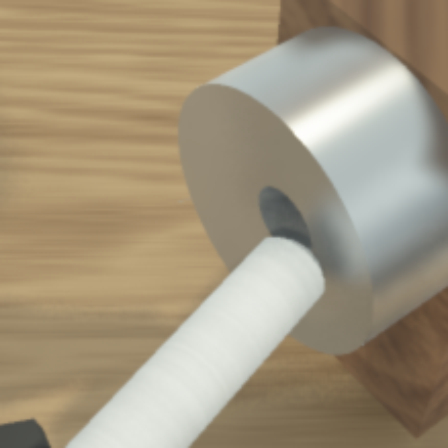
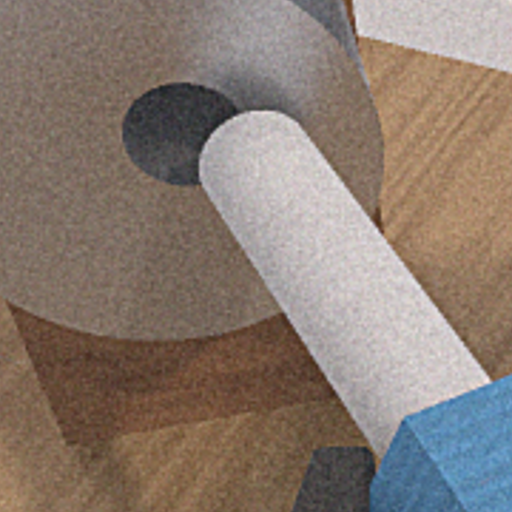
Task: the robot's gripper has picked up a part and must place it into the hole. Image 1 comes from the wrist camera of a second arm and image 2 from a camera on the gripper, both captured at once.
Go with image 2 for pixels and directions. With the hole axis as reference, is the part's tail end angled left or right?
right

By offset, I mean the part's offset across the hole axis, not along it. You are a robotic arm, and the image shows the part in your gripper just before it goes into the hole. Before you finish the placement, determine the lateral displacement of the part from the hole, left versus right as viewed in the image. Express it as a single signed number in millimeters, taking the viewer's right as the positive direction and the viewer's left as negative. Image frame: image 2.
+7.1 mm

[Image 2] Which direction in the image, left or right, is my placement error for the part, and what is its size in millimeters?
Right, 7.1 mm

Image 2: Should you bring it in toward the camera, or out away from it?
In toward the camera

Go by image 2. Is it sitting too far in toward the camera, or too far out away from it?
Too far out away from it

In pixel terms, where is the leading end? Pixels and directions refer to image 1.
(297, 261)

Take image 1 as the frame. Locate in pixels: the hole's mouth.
(284, 223)

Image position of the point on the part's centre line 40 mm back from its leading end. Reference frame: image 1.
(154, 418)

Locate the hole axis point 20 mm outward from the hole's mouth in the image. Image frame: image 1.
(196, 277)

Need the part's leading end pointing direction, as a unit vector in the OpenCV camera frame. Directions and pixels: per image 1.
[0.59, -0.63, 0.51]

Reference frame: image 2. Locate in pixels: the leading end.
(249, 153)

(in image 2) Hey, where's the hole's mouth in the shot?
(185, 136)

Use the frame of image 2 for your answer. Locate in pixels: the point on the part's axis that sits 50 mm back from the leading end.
(427, 408)

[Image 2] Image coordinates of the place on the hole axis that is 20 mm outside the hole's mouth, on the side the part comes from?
(202, 237)

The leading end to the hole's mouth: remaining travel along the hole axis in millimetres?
2.7 mm

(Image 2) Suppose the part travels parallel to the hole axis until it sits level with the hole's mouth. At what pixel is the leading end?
(246, 141)

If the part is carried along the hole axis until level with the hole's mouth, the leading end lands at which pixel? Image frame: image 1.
(309, 254)
